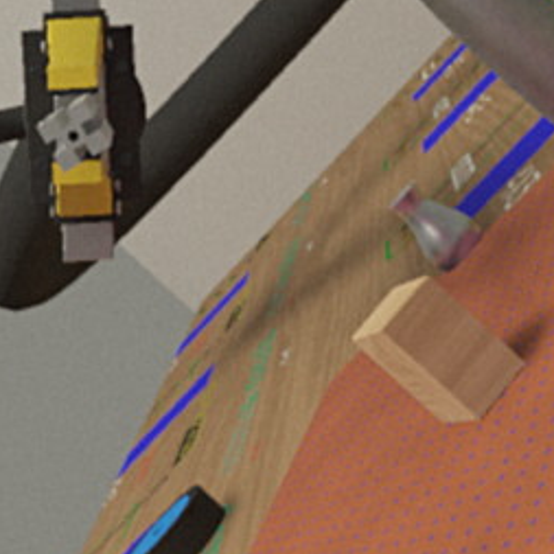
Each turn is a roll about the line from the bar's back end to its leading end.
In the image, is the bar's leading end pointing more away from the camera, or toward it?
Toward

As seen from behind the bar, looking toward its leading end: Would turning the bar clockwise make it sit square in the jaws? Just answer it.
No
